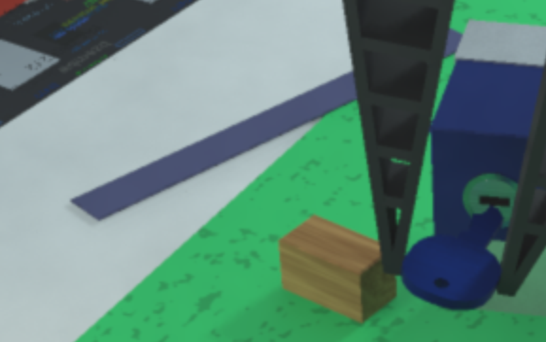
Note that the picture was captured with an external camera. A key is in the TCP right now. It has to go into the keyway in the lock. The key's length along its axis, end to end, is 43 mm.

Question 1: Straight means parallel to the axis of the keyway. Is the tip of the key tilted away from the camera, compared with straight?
No

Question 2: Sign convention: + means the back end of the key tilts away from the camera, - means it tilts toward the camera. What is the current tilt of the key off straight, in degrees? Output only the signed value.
+3

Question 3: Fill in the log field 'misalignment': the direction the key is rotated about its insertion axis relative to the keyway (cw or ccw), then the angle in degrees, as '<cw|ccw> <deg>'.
cw 11

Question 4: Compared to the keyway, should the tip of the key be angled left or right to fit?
Left.

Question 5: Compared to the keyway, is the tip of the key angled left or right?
Right.

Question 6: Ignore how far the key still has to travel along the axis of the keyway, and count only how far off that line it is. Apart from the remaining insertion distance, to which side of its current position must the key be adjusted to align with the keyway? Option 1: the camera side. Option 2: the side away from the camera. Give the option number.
2
